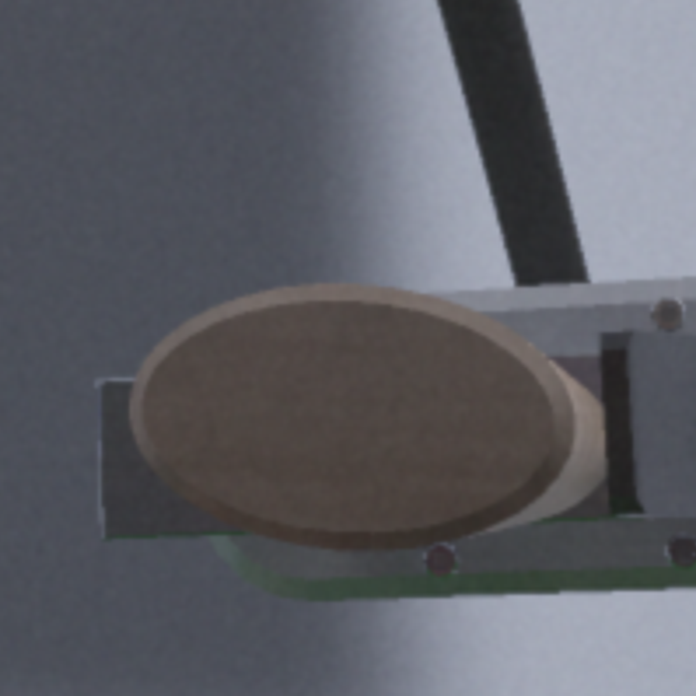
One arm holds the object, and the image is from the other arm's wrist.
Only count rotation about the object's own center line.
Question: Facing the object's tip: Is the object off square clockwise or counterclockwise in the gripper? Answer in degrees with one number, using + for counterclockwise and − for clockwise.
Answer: -6
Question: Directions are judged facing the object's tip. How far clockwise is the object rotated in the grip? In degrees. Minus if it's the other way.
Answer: 6
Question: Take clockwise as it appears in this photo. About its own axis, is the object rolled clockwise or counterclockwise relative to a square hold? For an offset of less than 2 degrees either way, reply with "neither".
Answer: clockwise
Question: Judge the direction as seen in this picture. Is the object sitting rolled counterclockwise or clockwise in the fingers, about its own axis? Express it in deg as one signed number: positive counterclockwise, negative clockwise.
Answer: -6
